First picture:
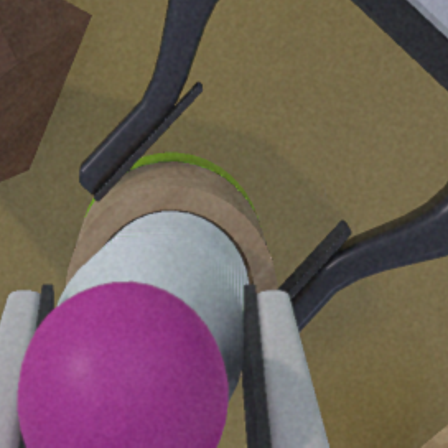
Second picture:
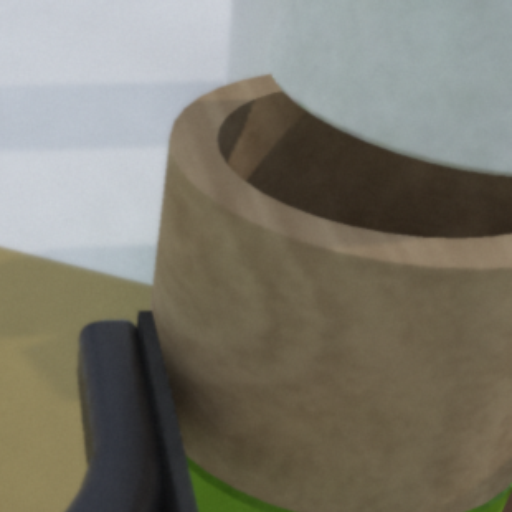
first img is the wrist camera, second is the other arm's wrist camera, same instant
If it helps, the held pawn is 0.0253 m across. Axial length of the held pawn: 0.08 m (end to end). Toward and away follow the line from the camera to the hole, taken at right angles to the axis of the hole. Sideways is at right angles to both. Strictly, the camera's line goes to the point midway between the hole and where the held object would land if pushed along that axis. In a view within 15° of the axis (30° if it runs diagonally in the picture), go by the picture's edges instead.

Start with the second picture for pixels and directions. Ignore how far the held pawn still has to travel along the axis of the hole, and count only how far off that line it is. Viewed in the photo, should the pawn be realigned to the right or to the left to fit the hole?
Left
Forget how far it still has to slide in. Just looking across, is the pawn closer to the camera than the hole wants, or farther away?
closer
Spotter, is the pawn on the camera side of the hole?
Yes
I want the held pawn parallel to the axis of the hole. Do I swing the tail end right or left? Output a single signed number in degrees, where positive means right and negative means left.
-7
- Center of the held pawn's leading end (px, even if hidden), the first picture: [171, 292]
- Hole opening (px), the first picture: [171, 294]
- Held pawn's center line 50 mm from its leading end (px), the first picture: [140, 356]
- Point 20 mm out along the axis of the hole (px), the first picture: [171, 330]
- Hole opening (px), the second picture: [393, 150]
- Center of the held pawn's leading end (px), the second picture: [430, 97]
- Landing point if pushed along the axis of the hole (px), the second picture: [412, 157]
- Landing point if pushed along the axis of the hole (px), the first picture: [171, 284]
